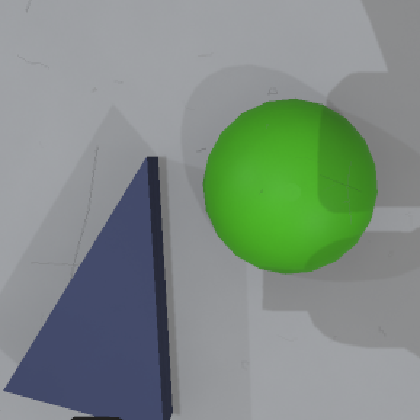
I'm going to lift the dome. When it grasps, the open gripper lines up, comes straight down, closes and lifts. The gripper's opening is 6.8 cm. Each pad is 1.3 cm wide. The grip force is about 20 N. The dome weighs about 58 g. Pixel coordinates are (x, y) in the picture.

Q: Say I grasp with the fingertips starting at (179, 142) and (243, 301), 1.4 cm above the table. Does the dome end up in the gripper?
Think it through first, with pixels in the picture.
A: Way in: clear.
The fingers overlap it by 0.8 cm from their tips.
They meet a corner or a slope.
That's too steep for friction to hold.
Answer: No
